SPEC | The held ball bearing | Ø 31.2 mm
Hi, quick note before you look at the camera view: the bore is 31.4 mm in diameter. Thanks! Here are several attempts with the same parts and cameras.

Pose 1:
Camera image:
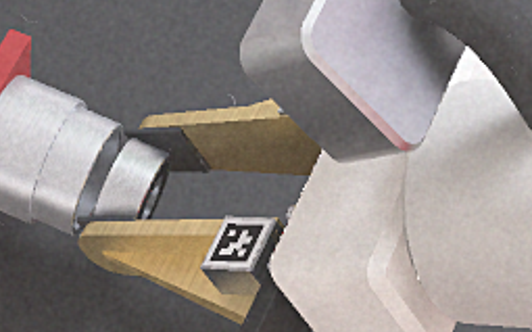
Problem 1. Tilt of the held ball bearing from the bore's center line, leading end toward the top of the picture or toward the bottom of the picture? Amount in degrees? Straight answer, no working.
0 degrees
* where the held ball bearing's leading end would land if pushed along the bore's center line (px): x=97, y=180

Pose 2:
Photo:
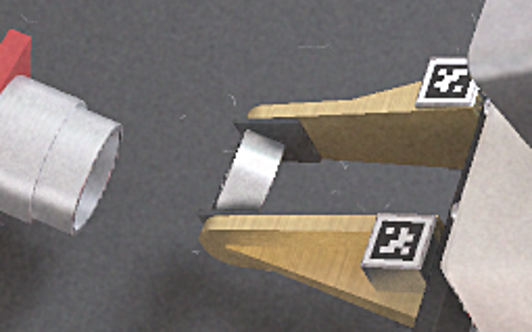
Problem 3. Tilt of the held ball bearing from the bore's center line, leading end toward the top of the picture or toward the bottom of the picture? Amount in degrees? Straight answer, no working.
1 degree down
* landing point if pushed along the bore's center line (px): x=119, y=133

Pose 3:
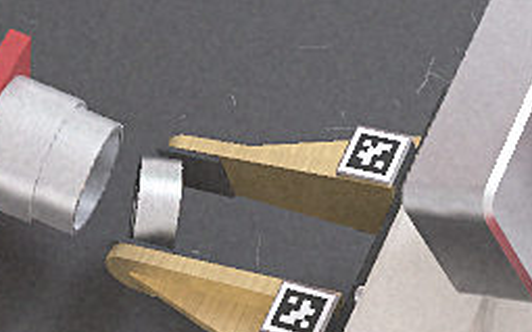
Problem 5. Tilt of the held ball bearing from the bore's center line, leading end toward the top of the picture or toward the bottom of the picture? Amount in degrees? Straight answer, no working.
16 degrees down
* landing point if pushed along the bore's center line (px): x=96, y=190

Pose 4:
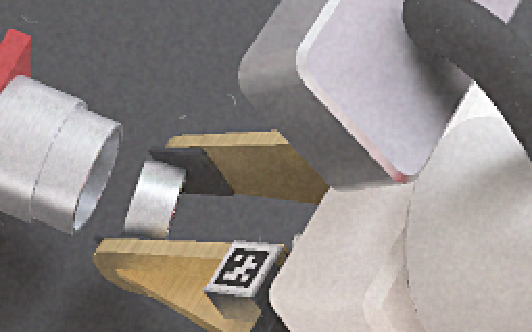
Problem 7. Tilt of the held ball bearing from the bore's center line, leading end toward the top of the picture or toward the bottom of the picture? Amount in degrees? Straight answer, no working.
6 degrees down
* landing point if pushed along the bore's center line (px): x=91, y=191

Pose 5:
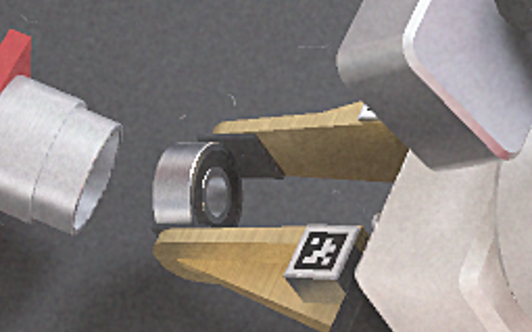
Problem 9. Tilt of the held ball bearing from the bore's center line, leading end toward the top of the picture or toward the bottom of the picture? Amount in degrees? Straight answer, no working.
19 degrees down
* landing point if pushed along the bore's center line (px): x=107, y=163

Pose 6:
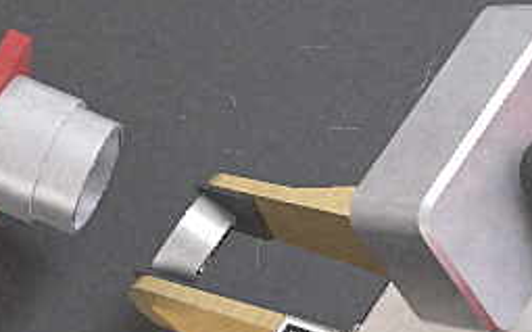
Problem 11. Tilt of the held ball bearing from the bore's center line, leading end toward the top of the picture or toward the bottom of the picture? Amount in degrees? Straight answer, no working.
11 degrees up
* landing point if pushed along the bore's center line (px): x=89, y=201

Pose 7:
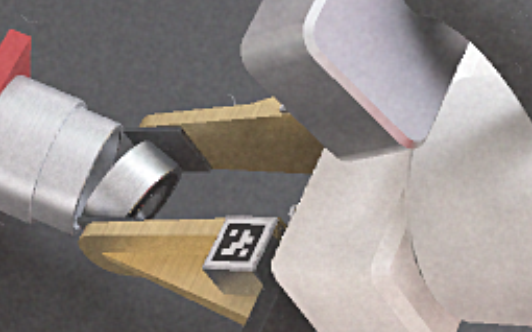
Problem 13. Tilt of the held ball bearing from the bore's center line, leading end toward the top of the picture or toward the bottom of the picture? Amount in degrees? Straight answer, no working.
16 degrees up
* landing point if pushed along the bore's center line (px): x=98, y=174
